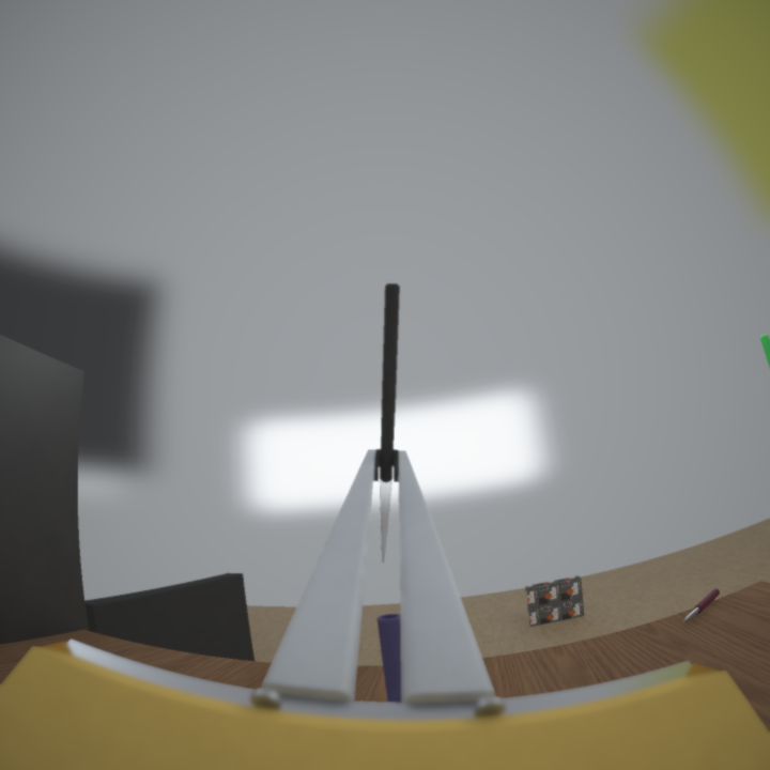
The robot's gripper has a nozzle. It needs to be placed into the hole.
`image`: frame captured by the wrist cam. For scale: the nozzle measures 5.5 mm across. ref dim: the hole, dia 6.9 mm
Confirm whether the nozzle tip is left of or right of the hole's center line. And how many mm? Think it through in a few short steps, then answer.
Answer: Leading end at (383, 562), hole at (389, 616)
Gap along the axis ≈ 19.5 mm
Pushed straight in, it lands at (387, 602)
Its miss has a component of 0.1 px left
Scale that way ≈ 2.34 px/mm
Offset = 0.1 / 2.34 = 0.0 mm
=> 0.0 mm

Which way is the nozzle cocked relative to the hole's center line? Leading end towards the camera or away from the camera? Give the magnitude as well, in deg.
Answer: away, 31°

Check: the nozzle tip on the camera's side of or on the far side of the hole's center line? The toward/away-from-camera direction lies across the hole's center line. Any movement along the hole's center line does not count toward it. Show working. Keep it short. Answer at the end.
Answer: Leading end at (383, 562), hole at (389, 616)
Gap along the axis ≈ 19.5 mm
Pushed straight in, it lands at (387, 602)
Its miss has a component of 14.4 px away from the camera
Scale that way ≈ 0.51 px/mm
Offset = 14.4 / 0.51 = 28.2 mm
=> far side
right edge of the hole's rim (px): (398, 615)
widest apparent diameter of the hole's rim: 17 px
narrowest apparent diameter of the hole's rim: 4 px
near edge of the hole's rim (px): (389, 618)
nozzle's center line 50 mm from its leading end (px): (386, 465)
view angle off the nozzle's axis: 52°
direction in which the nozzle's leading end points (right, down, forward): [-0.03, 0.97, 0.24]
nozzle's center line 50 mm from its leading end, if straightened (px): (371, 456)
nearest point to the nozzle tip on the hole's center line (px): (384, 570)
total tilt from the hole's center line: 32°
